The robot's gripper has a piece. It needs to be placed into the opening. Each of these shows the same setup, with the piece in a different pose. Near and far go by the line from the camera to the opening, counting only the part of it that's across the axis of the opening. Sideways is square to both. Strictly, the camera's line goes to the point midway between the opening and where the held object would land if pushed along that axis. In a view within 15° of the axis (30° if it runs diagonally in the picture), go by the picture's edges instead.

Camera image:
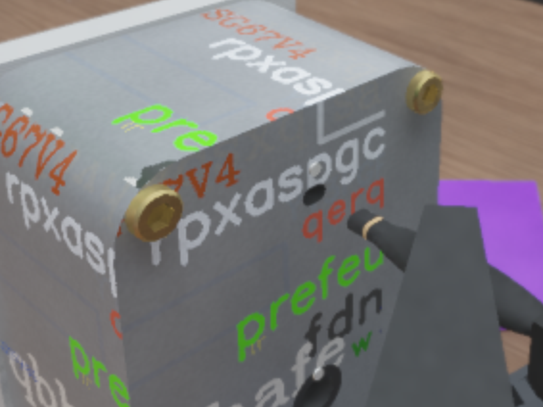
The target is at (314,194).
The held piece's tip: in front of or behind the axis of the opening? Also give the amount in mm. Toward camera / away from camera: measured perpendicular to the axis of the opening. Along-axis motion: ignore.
0.0 mm

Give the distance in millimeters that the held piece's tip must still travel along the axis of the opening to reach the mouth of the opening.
9.0 mm

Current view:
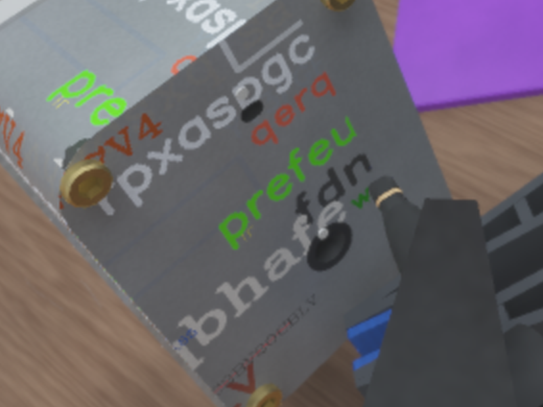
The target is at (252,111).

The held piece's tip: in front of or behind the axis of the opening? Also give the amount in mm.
Behind, 1.2 mm

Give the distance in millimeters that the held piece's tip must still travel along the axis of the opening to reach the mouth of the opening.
29.7 mm

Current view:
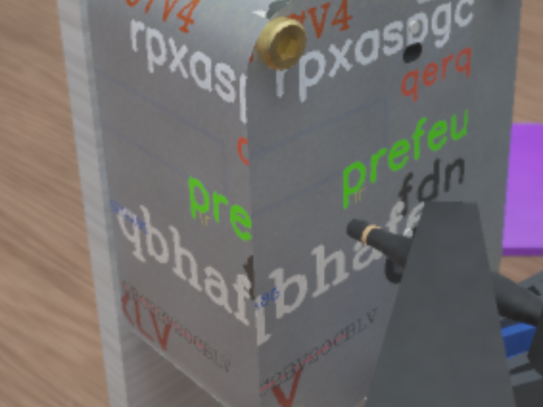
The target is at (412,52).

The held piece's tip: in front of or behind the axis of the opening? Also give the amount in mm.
In front, 5.4 mm

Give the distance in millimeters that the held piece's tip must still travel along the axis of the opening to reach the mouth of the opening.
9.5 mm

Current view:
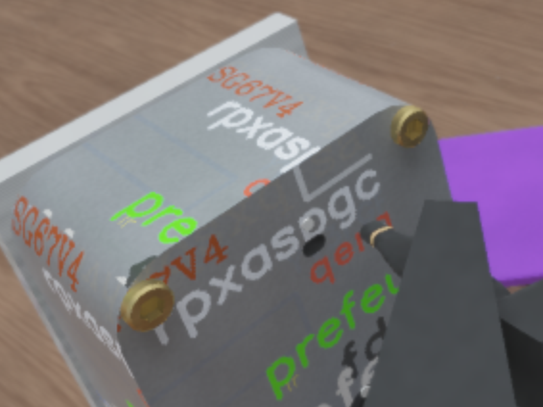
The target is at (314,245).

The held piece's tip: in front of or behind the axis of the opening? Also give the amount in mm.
In front, 4.9 mm

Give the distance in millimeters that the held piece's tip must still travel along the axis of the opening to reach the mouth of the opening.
13.4 mm

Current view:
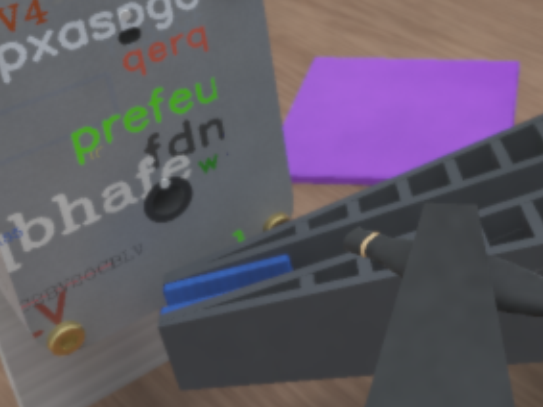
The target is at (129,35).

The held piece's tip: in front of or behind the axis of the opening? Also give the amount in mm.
Behind, 4.5 mm

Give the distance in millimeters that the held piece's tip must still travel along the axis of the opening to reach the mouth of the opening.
70.0 mm

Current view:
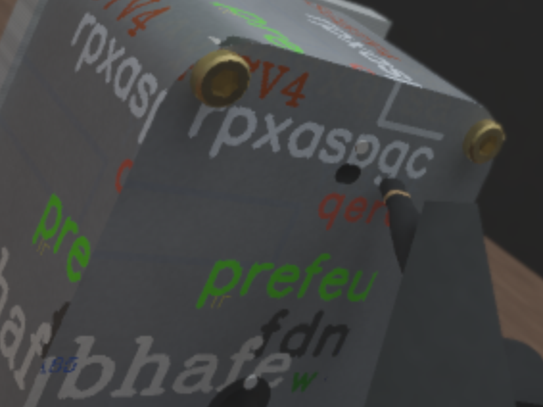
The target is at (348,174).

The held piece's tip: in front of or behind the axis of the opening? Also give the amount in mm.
Behind, 7.5 mm

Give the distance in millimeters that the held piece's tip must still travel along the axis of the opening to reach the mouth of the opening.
0.7 mm

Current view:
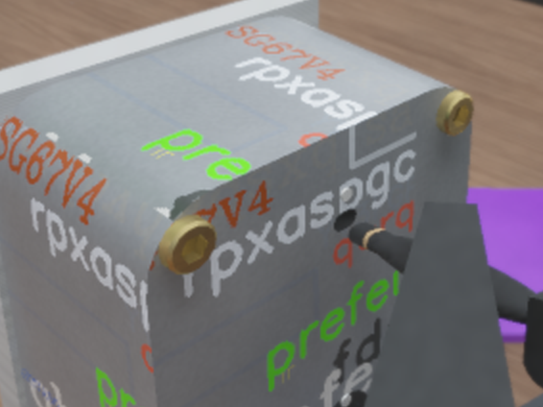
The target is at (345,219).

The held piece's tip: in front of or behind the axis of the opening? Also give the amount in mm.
Behind, 1.2 mm

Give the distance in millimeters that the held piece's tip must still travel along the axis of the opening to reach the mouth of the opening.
2.3 mm
